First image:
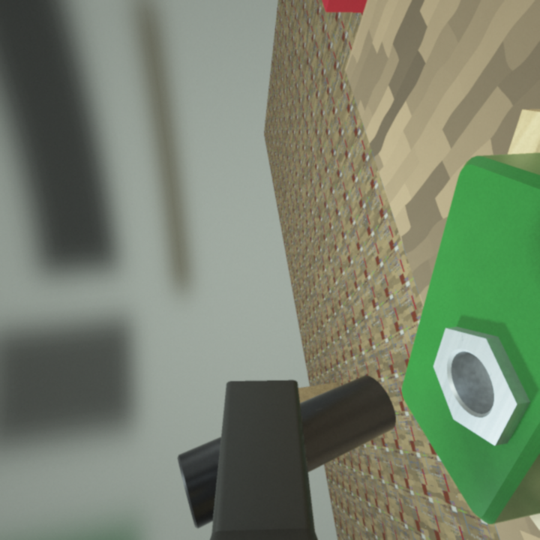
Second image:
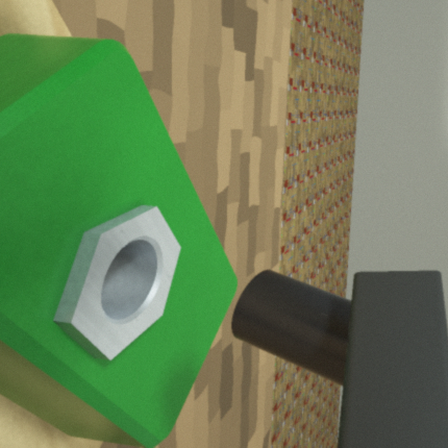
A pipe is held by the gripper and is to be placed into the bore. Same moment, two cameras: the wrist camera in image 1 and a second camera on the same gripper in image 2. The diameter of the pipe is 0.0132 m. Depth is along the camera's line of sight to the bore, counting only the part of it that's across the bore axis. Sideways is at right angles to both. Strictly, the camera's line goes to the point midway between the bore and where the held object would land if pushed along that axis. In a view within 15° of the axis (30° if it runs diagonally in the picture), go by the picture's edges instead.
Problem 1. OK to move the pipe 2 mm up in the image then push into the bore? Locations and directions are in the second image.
Not yet. Swing the pipe's back end 13° up in the image and 8° away from the camera, pivoting on its tip. Then make that move, and slide it straight in.
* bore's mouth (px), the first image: (468, 382)
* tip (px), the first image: (376, 402)
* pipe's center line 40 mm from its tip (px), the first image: (216, 477)
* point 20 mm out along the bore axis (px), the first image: (395, 393)
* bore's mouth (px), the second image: (135, 279)
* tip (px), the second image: (256, 303)
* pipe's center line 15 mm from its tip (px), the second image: (323, 331)
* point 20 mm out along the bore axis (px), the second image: (229, 290)
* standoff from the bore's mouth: 26 mm
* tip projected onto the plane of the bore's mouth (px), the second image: (130, 288)
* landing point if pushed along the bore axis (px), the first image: (473, 386)
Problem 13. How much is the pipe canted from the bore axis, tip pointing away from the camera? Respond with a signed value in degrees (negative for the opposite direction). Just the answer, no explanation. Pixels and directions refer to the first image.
+8
